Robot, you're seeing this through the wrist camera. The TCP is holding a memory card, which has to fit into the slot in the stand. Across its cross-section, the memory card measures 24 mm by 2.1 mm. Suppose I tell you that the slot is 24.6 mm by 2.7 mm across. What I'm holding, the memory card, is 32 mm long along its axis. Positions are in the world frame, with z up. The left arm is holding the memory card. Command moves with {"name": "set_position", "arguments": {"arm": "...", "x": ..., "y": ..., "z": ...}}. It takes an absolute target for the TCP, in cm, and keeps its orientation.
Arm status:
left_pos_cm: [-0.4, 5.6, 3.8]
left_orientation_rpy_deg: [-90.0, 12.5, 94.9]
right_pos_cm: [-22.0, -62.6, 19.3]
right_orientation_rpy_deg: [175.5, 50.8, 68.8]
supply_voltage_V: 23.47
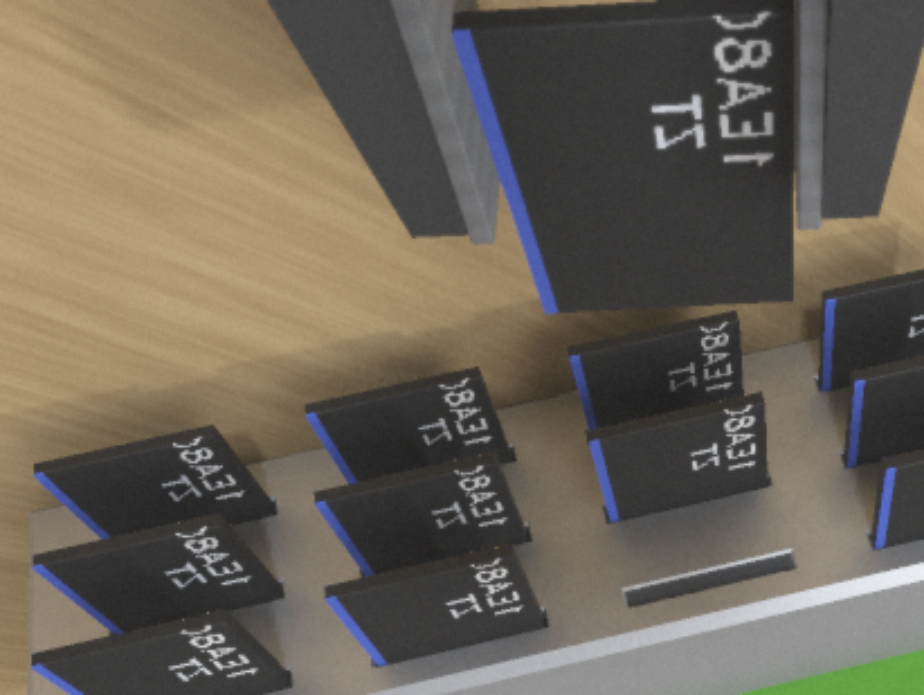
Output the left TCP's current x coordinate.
-0.4

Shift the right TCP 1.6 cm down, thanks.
{"name": "set_position", "arguments": {"arm": "right", "x": -22.0, "y": -62.6, "z": 17.7}}
